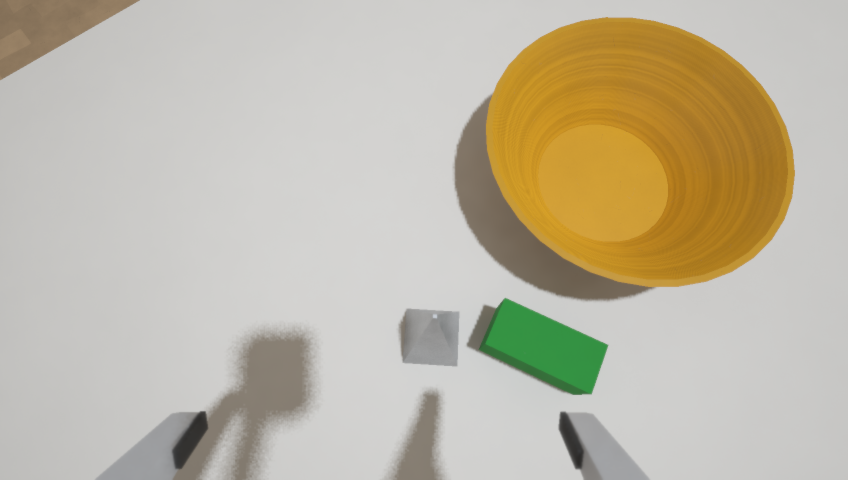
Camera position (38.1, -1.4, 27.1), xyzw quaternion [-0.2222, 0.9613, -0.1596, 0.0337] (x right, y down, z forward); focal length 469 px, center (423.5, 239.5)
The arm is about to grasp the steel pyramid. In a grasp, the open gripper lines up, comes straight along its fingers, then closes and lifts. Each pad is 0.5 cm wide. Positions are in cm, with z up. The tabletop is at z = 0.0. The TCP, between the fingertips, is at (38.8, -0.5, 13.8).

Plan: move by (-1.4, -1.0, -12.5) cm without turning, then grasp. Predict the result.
The fingers miss it, and close on air.

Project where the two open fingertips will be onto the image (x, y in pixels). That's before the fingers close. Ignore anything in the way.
(344, 402) and (523, 403)

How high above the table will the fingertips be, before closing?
1.3 cm

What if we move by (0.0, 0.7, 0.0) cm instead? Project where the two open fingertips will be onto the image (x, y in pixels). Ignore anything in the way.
(191, 446) and (548, 446)

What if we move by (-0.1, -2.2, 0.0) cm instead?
(255, 343) and (589, 344)

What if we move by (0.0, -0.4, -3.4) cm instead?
(258, 403) and (534, 403)

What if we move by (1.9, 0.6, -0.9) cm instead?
(151, 406) and (478, 406)

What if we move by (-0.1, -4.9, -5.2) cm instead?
(334, 297) and (566, 298)

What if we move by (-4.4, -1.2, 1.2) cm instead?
(372, 459) and (766, 459)

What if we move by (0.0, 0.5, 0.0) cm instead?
(196, 437) and (551, 437)
